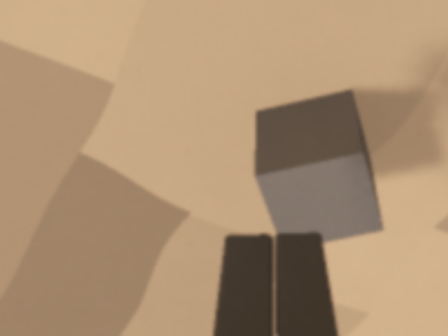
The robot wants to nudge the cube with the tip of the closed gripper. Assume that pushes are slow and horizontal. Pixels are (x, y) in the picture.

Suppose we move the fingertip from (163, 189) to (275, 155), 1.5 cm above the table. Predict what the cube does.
It slides, and turns clockwise by about 20° (seen from above).

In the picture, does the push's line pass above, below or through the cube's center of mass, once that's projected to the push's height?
Above it

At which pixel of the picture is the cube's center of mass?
(317, 169)
